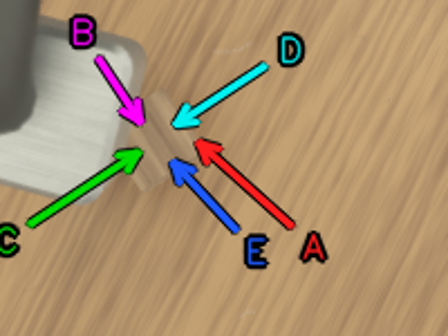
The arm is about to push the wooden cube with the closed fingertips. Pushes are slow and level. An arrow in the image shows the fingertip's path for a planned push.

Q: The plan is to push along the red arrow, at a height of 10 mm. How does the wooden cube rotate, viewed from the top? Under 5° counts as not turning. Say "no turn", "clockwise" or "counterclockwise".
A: counterclockwise
